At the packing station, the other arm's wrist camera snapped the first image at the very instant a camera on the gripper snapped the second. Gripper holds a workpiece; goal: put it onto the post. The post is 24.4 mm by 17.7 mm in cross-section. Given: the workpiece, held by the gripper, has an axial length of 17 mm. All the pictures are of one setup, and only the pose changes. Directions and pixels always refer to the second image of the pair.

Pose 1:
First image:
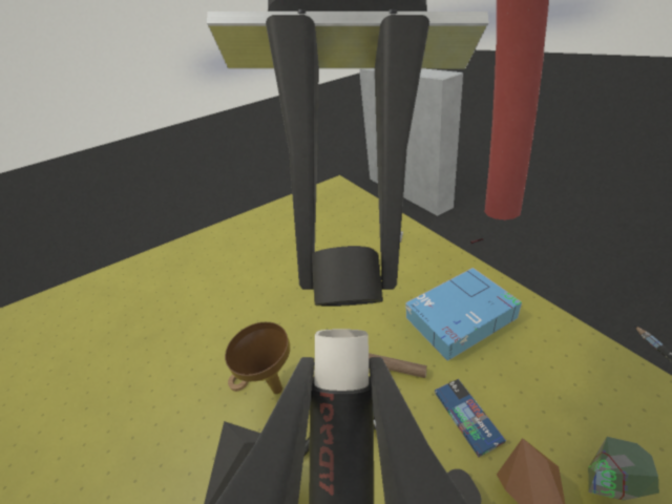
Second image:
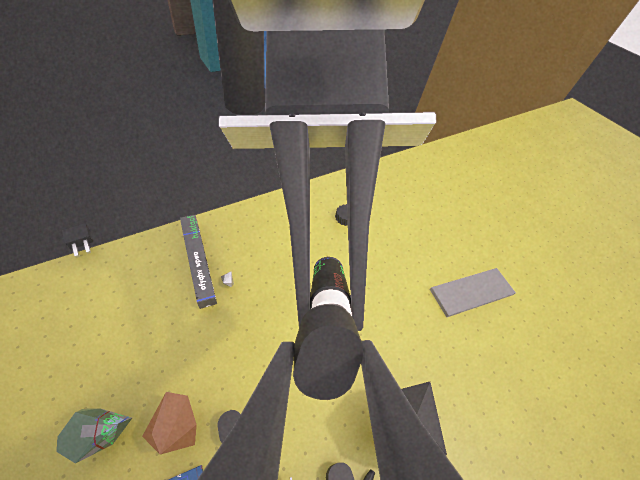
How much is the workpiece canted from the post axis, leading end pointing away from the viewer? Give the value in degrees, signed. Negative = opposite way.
-5
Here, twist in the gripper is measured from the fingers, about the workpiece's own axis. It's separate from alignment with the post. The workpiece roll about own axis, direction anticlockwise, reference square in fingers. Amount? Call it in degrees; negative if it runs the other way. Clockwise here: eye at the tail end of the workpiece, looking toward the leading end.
-18
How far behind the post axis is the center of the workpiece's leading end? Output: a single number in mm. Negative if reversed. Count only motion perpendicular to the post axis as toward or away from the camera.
-0.4
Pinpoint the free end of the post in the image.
(331, 327)
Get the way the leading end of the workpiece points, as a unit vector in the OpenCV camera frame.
[-0.08, -0.22, 0.97]

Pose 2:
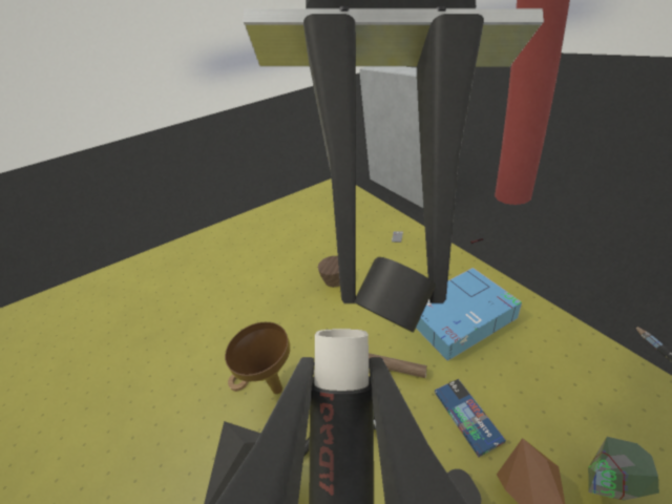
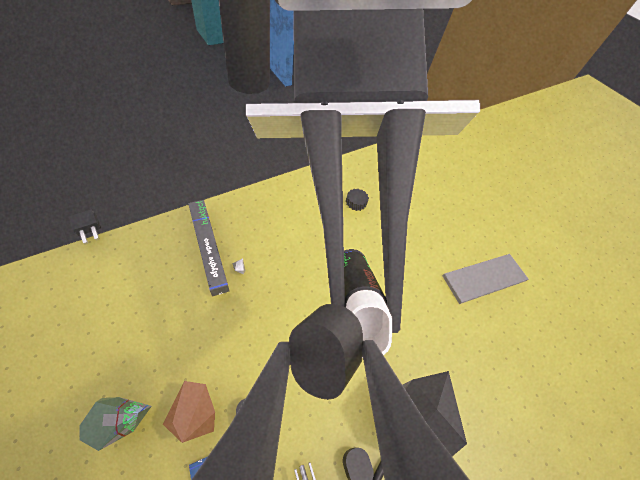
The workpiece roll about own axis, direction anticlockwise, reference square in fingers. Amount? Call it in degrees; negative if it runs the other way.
2
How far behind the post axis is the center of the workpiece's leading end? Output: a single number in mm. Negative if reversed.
-2.9
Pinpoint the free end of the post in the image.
(370, 331)
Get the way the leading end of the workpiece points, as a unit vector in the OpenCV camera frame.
[0.45, -0.20, 0.87]

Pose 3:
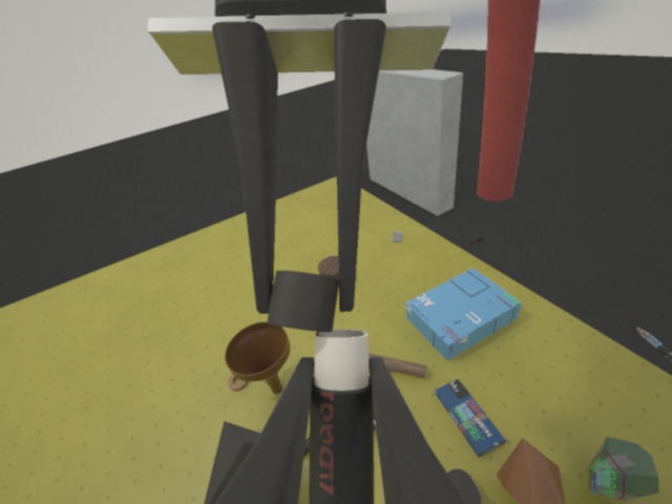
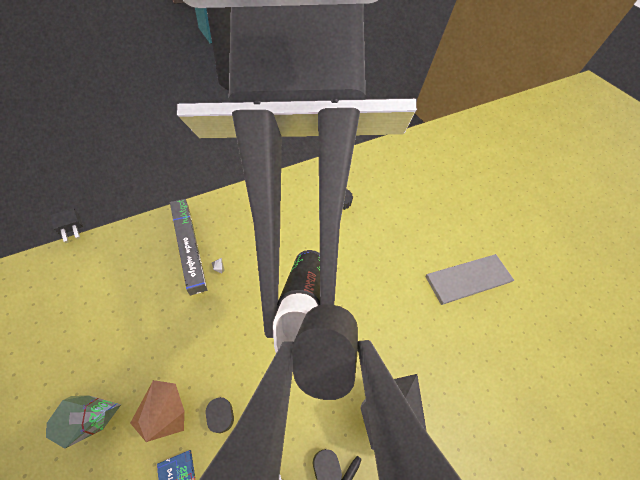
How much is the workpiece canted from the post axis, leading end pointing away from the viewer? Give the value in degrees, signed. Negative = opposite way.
-5
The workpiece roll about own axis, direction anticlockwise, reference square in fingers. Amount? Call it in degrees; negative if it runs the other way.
0
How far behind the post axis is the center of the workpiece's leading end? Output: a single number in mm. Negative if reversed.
-2.6
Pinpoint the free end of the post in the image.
(295, 336)
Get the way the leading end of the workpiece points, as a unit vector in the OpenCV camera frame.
[0.15, -0.27, 0.95]

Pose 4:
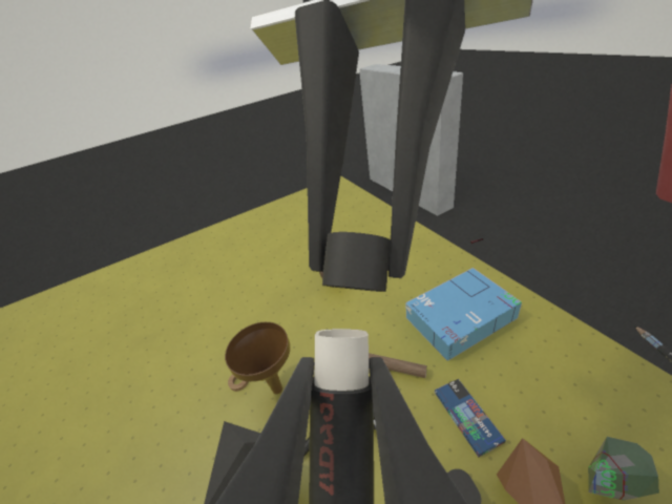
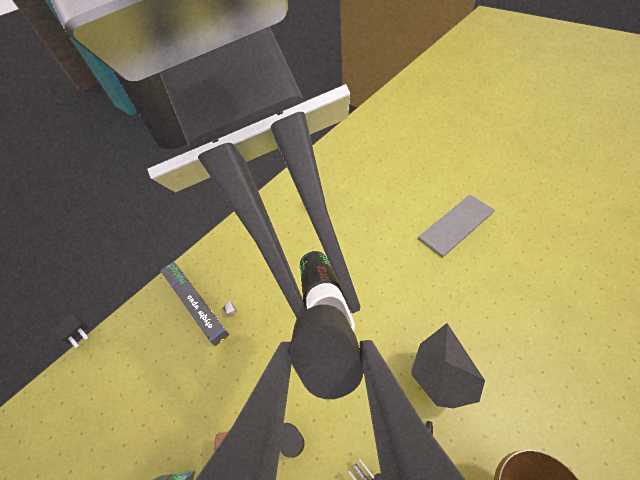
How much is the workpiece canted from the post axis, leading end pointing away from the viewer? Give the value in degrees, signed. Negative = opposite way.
-1
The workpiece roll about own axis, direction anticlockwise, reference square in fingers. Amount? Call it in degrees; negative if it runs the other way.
26
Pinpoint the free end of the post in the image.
(331, 319)
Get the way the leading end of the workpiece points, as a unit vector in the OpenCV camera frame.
[-0.01, -0.20, 0.98]

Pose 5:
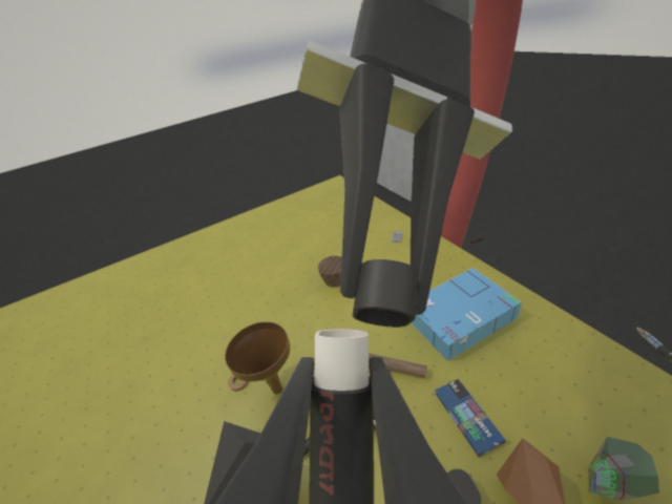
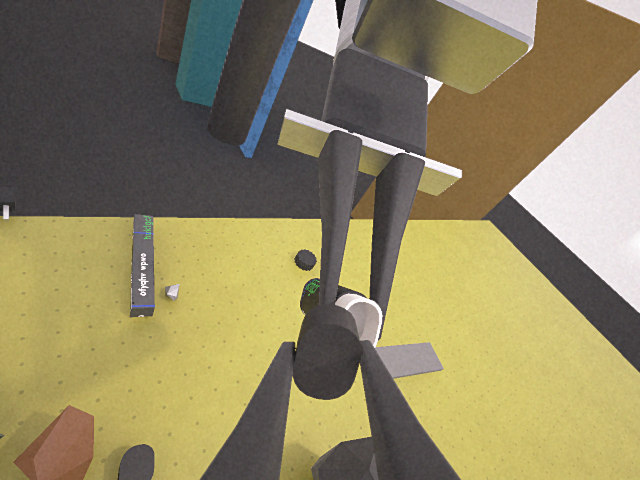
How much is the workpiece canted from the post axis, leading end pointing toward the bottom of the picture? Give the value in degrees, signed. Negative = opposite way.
-14
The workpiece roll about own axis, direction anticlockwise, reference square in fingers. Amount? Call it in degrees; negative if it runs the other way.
-15
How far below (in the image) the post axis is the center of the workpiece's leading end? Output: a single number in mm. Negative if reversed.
2.1
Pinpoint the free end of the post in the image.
(360, 327)
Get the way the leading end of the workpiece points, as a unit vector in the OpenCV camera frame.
[-0.01, -0.20, 0.98]
